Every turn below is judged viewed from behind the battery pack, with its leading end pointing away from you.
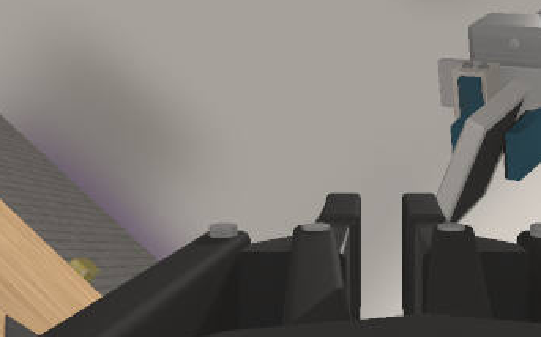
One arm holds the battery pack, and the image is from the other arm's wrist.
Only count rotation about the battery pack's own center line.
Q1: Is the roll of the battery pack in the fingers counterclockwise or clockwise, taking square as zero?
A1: Counterclockwise
